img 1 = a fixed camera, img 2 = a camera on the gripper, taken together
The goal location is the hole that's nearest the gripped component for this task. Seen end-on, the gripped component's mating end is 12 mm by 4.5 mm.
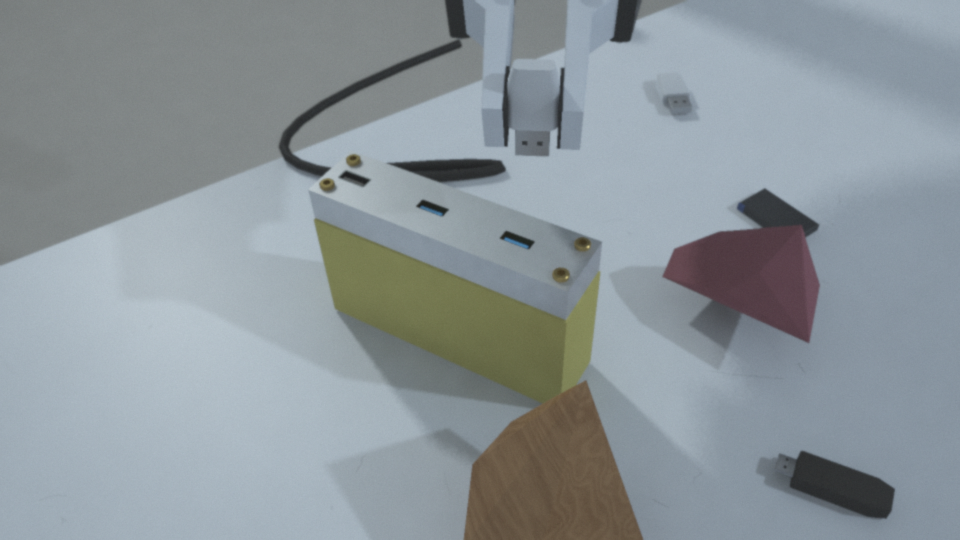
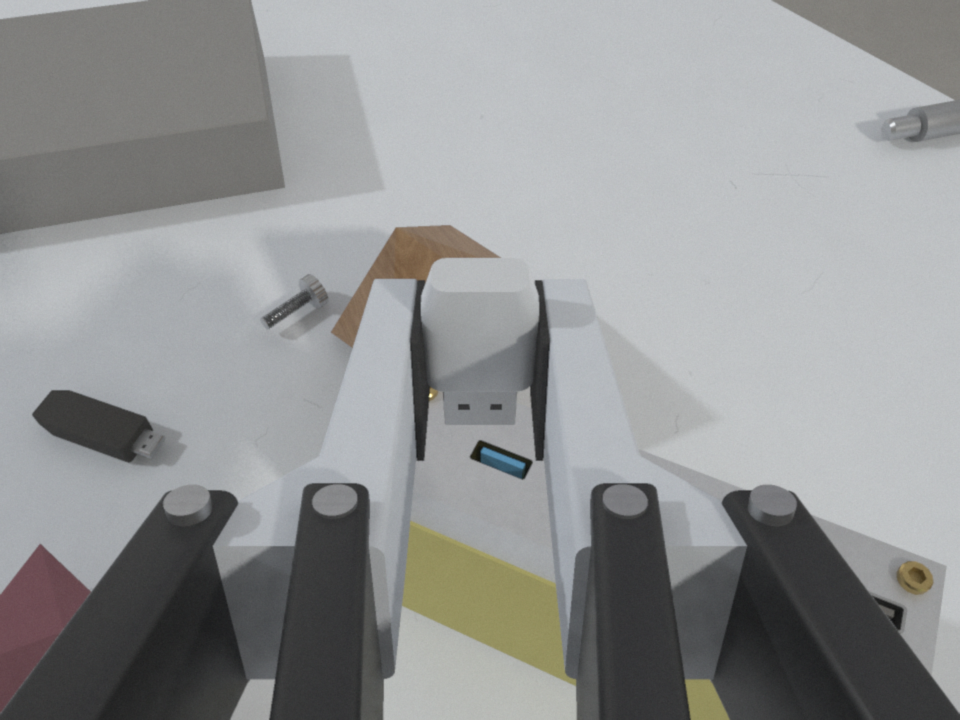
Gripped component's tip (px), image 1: (532, 152)
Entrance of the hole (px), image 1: (517, 240)
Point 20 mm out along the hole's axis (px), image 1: (517, 199)
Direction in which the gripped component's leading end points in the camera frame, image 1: [0.03, 0.69, 0.72]
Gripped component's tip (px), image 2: (480, 414)
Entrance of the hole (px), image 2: (501, 459)
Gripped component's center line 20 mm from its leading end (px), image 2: (480, 342)
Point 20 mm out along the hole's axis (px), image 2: (503, 406)
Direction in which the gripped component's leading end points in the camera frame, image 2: [0.00, 0.60, 0.80]
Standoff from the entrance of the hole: 32.9 mm
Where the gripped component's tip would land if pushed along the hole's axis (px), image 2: (480, 503)
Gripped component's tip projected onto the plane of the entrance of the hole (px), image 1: (530, 221)

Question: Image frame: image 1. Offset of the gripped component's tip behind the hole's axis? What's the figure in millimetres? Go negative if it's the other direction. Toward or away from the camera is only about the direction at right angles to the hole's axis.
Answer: 10.0

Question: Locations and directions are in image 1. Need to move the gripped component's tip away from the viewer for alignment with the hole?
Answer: No

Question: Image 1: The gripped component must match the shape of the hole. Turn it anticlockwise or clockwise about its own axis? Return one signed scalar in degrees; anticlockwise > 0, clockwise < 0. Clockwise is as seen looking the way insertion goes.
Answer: -24.8

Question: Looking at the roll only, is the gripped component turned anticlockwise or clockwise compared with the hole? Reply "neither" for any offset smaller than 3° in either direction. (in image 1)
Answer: Anticlockwise

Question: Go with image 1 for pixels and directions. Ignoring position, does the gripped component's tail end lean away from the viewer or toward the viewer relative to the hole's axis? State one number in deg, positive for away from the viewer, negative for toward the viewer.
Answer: 0.0

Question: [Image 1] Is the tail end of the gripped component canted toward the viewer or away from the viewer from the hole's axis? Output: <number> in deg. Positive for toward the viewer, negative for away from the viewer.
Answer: 0.0

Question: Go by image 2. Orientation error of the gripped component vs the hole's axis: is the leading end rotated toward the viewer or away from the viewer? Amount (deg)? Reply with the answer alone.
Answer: 0.0°
